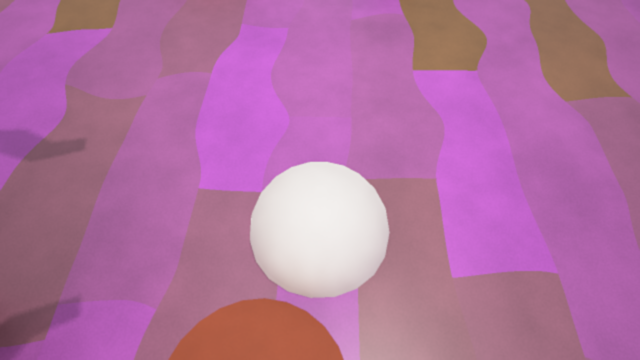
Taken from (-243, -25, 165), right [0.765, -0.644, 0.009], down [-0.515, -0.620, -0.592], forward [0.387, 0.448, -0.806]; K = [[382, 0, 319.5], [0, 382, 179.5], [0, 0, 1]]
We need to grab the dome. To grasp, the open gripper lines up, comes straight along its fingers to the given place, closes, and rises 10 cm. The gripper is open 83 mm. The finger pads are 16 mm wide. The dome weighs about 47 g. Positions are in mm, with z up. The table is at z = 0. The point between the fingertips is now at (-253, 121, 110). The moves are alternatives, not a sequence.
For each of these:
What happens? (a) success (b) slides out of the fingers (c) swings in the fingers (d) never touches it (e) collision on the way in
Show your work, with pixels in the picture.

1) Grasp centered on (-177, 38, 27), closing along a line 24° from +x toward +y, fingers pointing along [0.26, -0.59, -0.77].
Open fingertips: (292, 283) and (373, 137)
Their height above the table: 27 mm
Way in: clear.
The fingers overlap it by 14 mm from their tips.
They meet a corner or a slope.
That's too steep for friction to hold.
Answer: b

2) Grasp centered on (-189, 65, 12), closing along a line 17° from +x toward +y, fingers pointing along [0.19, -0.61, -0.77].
Open fingertips: (223, 262) and (327, 141)
Their height above the table: 12 mm
Way in: clear.
The fingers overlap it by 10 mm from their tips.
They meet a corner or a slope.
That's too steep for friction to hold.
Answer: b
